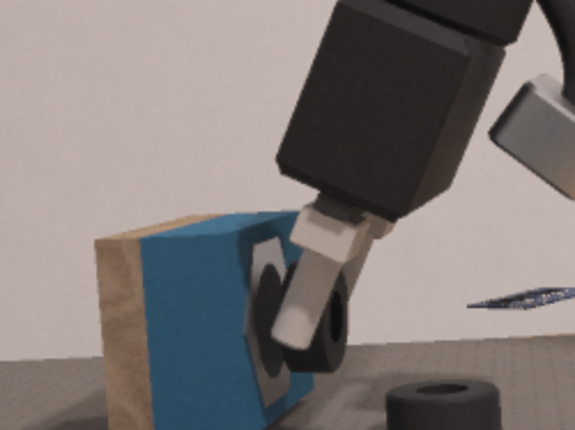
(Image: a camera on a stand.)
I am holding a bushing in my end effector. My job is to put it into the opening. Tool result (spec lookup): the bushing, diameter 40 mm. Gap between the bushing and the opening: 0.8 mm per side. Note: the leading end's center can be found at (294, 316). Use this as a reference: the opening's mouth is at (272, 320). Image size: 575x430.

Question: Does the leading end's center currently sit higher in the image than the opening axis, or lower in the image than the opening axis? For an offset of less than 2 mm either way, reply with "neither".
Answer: neither
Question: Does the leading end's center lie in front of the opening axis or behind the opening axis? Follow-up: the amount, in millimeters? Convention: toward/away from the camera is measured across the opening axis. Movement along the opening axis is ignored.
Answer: Hard to tell from this view: somewhere between 8.0 mm in front and 6.0 mm behind. A closer look or another angle would help.
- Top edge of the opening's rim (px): (270, 263)
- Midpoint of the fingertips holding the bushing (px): (306, 328)
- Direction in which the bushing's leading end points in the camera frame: [-0.96, 0.00, 0.26]
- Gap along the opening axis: 8.5 mm
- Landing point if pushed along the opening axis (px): (271, 317)
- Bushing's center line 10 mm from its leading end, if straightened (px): (321, 315)
